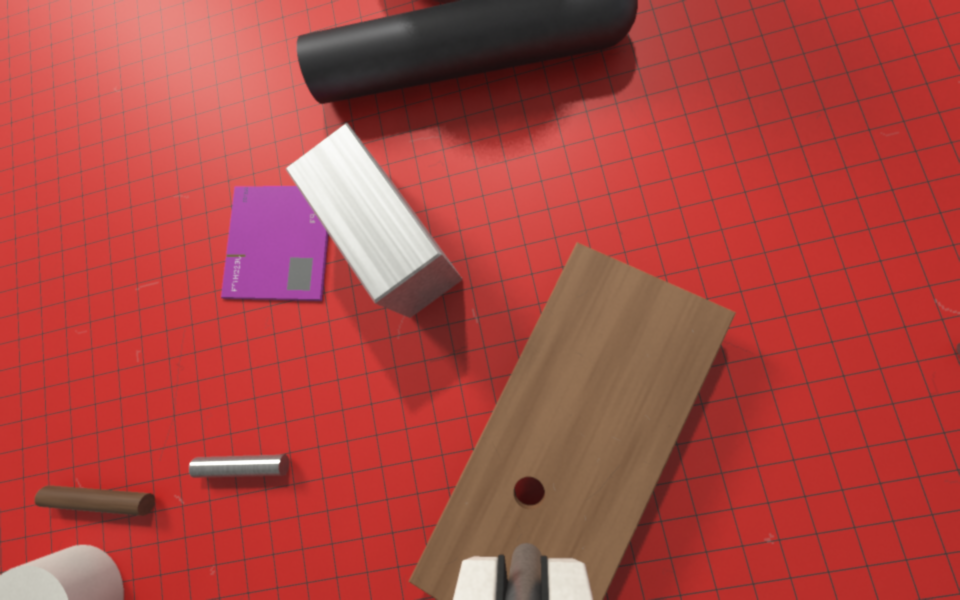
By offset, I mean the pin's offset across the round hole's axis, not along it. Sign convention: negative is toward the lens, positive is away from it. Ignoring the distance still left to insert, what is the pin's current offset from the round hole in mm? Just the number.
6.0
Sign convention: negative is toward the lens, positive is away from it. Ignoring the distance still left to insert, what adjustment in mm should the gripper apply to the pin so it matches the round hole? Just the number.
-6.0
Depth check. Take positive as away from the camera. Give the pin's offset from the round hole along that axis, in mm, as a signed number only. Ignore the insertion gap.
+6.0
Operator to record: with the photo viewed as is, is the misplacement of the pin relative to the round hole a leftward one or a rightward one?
Rightward
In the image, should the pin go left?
Yes
